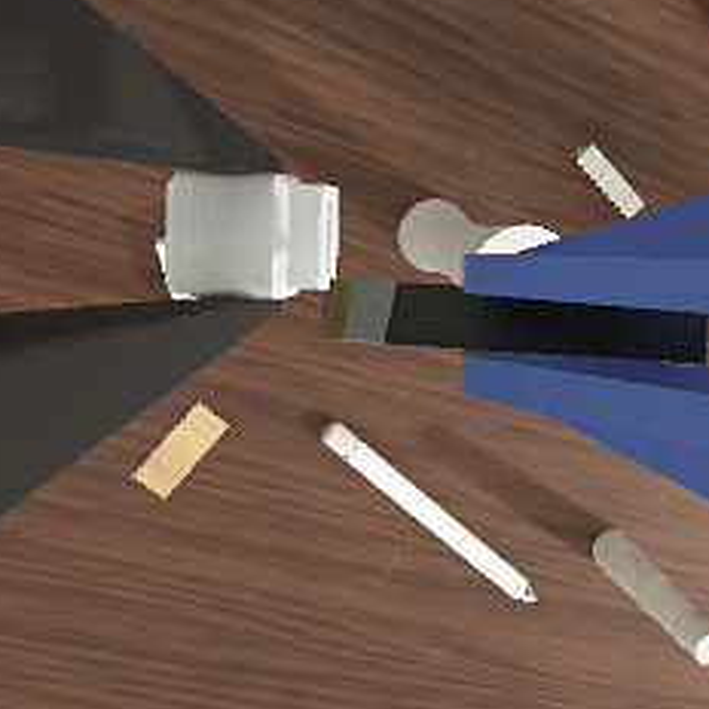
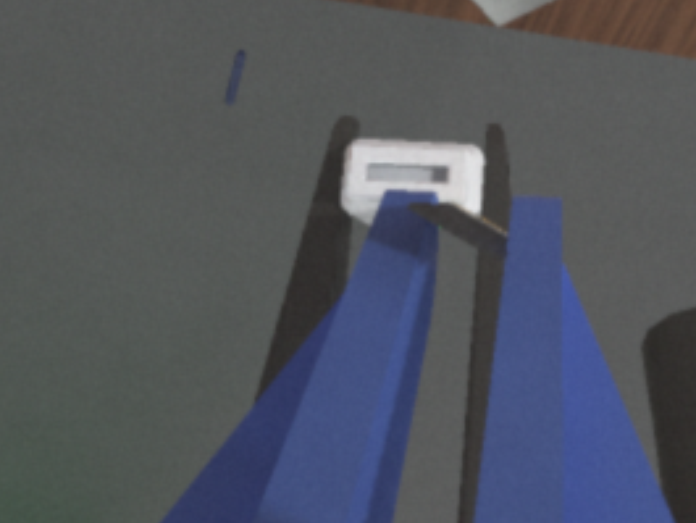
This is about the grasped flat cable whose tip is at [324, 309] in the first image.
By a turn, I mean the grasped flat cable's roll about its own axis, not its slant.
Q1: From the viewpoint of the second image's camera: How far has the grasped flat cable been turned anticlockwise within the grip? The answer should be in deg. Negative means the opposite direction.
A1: -27

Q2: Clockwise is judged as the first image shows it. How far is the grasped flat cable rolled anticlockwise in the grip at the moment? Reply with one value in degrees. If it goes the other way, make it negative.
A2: -27
